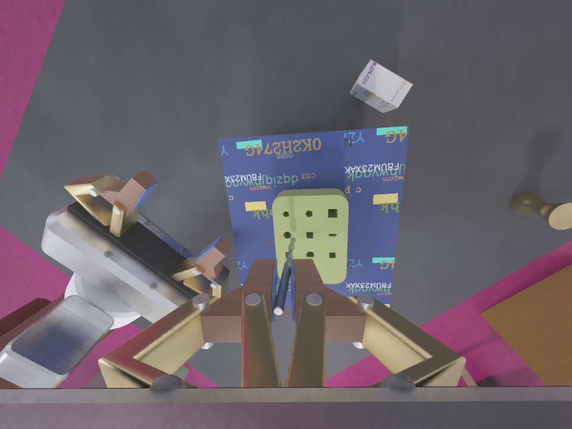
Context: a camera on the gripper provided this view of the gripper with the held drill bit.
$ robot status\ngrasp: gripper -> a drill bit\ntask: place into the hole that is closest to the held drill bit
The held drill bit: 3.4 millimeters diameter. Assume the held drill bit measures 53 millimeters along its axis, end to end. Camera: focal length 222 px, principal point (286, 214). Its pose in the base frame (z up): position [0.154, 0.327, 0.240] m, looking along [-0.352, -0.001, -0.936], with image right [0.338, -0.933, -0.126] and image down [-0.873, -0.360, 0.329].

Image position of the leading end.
(293, 239)
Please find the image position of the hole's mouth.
(287, 235)
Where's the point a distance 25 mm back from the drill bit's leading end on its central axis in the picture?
(288, 263)
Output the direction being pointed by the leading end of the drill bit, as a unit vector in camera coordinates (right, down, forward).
[0.13, -0.33, 0.94]
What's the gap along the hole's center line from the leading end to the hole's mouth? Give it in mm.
3 mm
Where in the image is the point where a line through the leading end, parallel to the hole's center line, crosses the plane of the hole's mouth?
(294, 236)
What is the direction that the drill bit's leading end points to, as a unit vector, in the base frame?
[0.00, 0.00, -1.00]
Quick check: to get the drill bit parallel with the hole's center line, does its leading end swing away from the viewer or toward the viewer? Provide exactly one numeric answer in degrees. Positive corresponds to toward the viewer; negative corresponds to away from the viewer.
0
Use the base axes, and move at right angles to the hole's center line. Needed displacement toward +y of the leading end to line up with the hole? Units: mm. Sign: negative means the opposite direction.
4
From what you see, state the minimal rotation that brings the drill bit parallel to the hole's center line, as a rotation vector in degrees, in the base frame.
[0, 0, 0]
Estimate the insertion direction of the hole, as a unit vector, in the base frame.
[0.00, 0.00, -1.00]
